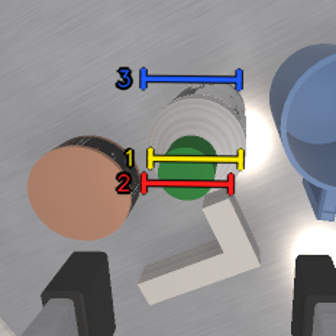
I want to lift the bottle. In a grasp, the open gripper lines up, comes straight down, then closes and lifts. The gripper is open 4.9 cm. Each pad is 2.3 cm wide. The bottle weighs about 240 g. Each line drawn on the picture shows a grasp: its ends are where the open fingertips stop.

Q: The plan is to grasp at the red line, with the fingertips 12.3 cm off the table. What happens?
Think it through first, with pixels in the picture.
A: Open fingertips: (143, 183) and (230, 184)
Way in: clear.
The fingers overlap it by 2.4 cm from their tips.
Width at the pads: 2.7 cm
Once gripped, the pads press on it about 15° from head-on.
Weight: about 240 g
Center of mass: (203, 130), 0.9 cm horizontally from the middle of where it's gripped
The pads can hold that.
Answer: It's held firmly, and lifts cleanly.
